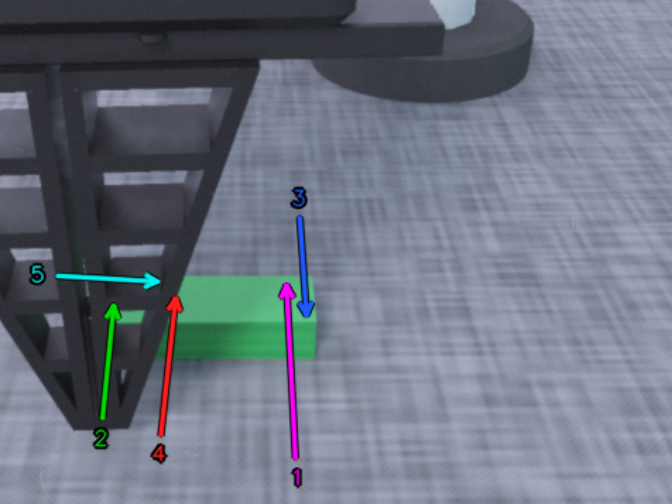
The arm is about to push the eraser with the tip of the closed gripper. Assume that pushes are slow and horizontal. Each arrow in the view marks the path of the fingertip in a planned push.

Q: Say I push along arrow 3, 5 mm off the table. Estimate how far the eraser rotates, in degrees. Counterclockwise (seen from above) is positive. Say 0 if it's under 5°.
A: -21

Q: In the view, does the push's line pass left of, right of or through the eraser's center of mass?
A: Right of it

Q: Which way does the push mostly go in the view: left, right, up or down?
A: down

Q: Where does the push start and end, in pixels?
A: From [299, 217] to [306, 314]
